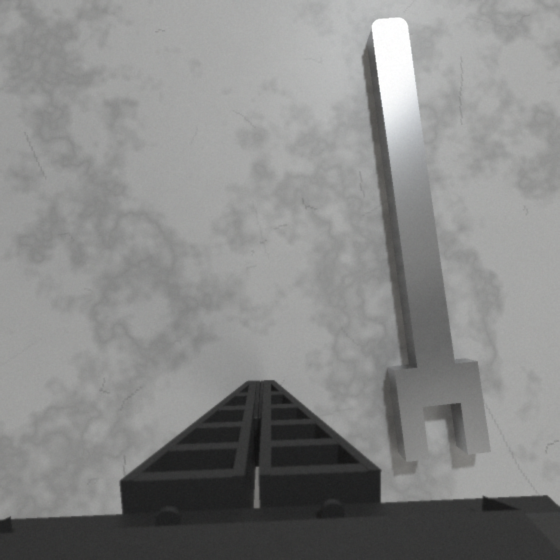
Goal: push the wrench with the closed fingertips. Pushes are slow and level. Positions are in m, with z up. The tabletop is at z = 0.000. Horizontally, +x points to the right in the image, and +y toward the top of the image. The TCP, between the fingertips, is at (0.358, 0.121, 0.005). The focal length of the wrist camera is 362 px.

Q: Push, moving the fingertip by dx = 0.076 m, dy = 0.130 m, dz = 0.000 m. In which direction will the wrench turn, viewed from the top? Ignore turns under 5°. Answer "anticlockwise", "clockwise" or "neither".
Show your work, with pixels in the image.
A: The push goes from (261, 400) to (430, 102).
In the image, it goes mostly up.
The center of mass is at (415, 248).
The push's line passes left of the center of mass.
Pushing up, left of the center of mass, turns it clockwise.
Answer: clockwise

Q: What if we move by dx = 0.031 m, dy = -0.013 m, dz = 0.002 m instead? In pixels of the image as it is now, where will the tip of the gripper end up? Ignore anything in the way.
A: (336, 435)

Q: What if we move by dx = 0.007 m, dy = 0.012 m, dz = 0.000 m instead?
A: (278, 370)
